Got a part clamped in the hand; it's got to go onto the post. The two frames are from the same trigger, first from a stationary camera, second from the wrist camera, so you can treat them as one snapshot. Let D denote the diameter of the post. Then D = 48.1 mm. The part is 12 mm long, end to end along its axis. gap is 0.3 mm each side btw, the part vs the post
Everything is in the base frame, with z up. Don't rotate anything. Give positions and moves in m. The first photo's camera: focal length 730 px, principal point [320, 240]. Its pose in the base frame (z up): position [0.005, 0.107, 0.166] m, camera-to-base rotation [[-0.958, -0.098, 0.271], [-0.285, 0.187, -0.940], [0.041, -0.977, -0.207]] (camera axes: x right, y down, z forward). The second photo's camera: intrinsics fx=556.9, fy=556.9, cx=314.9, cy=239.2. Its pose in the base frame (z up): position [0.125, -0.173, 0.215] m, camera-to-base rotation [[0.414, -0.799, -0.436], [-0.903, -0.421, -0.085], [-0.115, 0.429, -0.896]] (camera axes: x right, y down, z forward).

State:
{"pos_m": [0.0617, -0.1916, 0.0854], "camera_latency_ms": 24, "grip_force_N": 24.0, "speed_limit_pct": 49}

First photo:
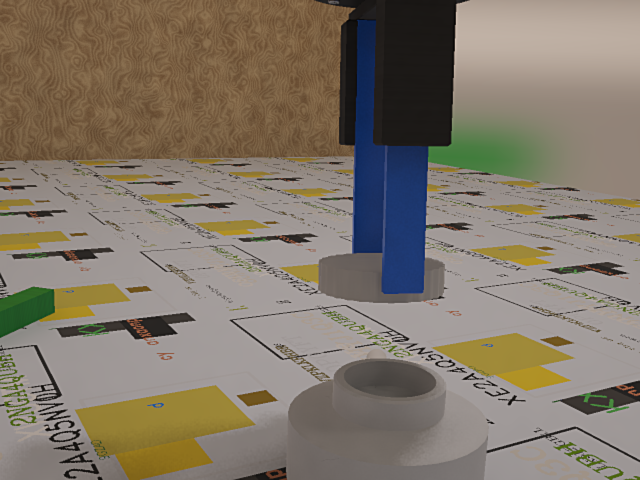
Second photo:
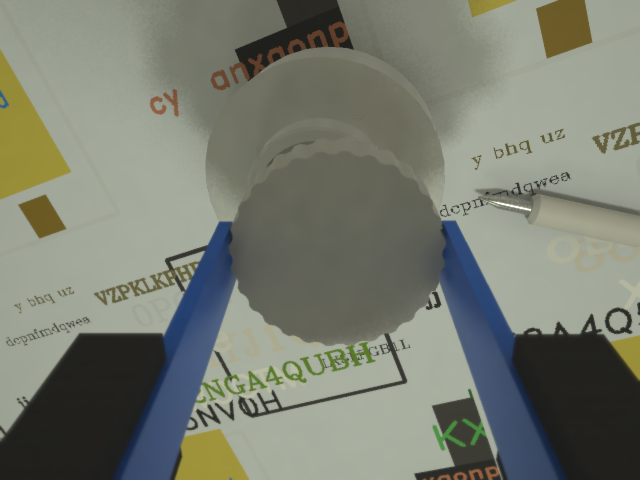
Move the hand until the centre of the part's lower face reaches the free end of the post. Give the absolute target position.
[0.0541, -0.1848, 0.0490]
